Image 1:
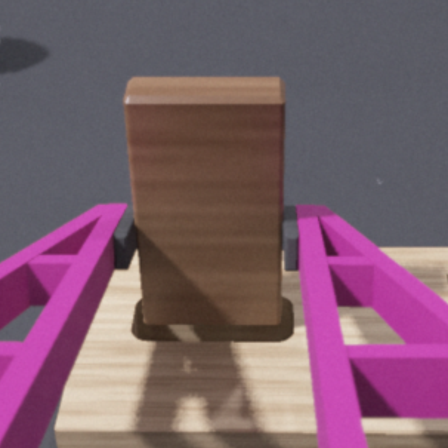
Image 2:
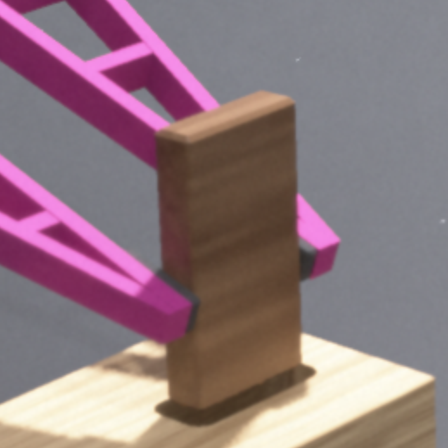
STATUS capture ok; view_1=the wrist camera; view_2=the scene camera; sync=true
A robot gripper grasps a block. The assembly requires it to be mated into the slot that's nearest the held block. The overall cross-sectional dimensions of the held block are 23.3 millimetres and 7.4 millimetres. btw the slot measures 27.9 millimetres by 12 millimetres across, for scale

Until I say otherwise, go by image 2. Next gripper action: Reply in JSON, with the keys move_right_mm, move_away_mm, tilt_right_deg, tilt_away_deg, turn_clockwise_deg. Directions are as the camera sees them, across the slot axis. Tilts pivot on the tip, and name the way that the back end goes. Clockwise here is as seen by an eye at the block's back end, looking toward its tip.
{"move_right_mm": 0.0, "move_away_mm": 0.0, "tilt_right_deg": 0, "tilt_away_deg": 0, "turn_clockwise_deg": 0}
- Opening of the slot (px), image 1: (213, 317)
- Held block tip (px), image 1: (213, 313)
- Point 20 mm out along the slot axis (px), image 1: (210, 224)
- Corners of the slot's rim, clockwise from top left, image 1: (137, 294), (293, 295), (295, 342), (128, 341)
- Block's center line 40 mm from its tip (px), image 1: (206, 110)
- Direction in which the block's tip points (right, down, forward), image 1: [0.00, 0.83, 0.55]
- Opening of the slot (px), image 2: (236, 389)
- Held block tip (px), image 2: (236, 384)
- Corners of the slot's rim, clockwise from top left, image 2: (144, 409), (269, 351), (325, 370), (201, 430)
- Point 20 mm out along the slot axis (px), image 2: (231, 270)
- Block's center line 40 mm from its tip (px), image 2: (226, 138)
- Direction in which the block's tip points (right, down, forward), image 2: [0.08, 0.91, 0.40]
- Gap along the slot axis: 0.001 m
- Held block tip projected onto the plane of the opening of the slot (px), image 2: (236, 389)
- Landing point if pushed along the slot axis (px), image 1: (213, 317)
